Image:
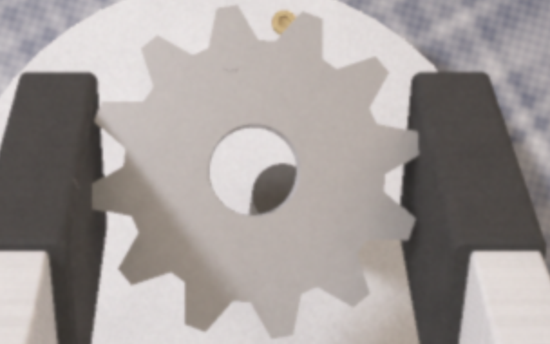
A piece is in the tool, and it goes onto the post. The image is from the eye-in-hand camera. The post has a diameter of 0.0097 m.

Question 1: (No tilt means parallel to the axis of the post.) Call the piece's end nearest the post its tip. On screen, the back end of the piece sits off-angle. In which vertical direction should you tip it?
Up

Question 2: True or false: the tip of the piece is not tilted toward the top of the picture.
False

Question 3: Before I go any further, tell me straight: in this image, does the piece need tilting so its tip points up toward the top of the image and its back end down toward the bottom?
No

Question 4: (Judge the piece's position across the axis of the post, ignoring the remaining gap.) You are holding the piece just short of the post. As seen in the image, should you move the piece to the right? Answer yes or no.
Yes
